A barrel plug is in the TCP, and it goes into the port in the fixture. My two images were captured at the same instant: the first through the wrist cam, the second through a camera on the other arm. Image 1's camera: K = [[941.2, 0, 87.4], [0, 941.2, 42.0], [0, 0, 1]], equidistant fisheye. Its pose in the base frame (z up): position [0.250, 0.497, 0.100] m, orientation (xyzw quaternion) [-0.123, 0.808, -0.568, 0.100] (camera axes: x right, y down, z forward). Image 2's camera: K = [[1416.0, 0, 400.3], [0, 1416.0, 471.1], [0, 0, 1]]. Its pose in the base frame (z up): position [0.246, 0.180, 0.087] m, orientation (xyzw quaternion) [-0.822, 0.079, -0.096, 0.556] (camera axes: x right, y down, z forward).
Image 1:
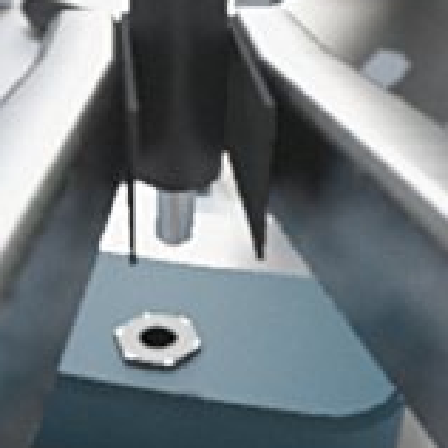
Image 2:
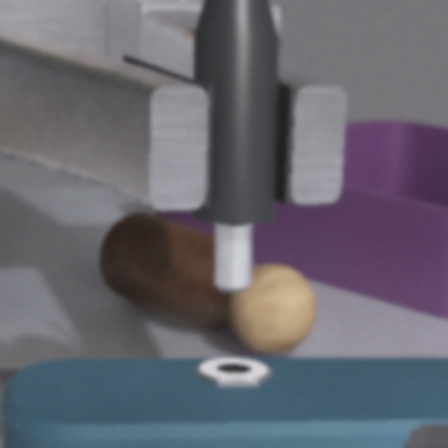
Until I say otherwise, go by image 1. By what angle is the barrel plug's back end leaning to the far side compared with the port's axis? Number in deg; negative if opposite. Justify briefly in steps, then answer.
If it were straight, the barrel plug would be seen about 58° from end-on
It's seen about 57° from end-on
Its back end leans 58 - 57 = 1° to the near side, so its tip points to the far side
=> -1
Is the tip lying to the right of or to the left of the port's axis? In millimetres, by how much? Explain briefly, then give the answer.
Tip at x=173, y=239, port at x=157, y=337
Gap along the axis ≈ 14.0 mm
Pushed straight in, it lands at x=171, y=323
Its miss has a component of 13.7 px right
Scale that way ≈ 7.14 px/mm
Offset = 13.7 / 7.14 = 1.9 mm
=> Right, 1.9 mm
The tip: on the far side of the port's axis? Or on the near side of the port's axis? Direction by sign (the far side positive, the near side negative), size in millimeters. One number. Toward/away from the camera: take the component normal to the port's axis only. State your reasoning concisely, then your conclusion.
Image 1: tip at x=173, y=239, port at x=157, y=337
Image 2: tip at x=232, y=289, port at x=233, y=368
Let g be the gap along the axis, d the offset away from image 1's camera, and s the offset to the right in image 1
s ≈ 1.9 mm
In image 1 it looks 13.2 mm out along the axis: 0.79 g + 0.61 d - 0.01 s = 13.2
In image 2 it looks 12.2 mm out along the axis: 0.95 g - 0.28 d - 0.11 s = 12.2
Solving: g = 14.1 mm, d = 3.4 mm
=> 3.4
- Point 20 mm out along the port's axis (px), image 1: x=159, y=214
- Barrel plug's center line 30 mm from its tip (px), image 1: x=177, y=30
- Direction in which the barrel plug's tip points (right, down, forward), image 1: [0.02, 0.93, 0.36]
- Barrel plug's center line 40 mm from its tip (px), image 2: x=236, y=15
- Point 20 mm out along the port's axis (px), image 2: x=237, y=244
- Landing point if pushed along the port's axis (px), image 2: x=230, y=376
